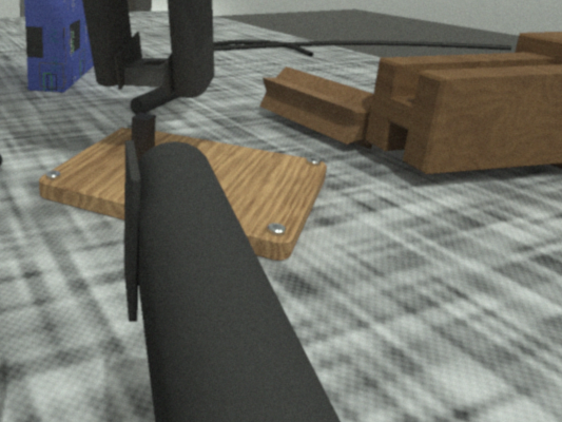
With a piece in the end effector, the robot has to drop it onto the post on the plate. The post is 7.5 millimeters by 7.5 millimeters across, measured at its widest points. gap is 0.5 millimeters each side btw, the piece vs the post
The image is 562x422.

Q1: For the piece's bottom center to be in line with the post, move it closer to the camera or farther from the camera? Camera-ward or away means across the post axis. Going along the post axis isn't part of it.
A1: Closer

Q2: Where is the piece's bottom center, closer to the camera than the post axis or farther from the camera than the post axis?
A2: Farther

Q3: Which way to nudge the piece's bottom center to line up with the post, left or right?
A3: Left

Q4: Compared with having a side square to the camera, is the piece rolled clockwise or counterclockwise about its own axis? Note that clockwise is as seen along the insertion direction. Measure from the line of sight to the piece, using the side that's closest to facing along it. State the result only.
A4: Clockwise

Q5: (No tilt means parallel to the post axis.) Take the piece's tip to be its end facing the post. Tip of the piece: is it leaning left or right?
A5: Right.

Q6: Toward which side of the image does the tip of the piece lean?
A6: Right
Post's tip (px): (143, 116)
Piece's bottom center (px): (154, 81)
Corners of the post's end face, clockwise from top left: (131, 117), (139, 112), (155, 115), (148, 120)
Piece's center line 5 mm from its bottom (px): (154, 69)
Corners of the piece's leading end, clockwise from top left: (123, 86), (143, 75), (185, 76), (168, 87)
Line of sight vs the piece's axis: 77°
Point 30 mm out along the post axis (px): (145, 43)
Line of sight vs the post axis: 72°
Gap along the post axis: 13.0 mm
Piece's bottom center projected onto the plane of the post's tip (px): (153, 110)
